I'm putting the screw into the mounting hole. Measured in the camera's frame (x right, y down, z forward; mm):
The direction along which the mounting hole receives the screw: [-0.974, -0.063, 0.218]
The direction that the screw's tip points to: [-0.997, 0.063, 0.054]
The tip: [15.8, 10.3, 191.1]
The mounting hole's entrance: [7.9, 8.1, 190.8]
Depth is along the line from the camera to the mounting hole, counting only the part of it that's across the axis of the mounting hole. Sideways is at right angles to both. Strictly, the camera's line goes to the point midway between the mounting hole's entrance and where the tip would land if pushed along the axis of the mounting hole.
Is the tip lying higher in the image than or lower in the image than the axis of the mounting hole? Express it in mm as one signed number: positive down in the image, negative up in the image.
1.6
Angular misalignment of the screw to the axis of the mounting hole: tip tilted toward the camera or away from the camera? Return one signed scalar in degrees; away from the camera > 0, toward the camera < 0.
-9
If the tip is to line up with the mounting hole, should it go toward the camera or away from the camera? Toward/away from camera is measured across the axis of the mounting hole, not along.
toward
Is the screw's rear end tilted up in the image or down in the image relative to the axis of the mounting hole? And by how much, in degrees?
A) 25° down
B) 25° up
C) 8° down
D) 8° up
D
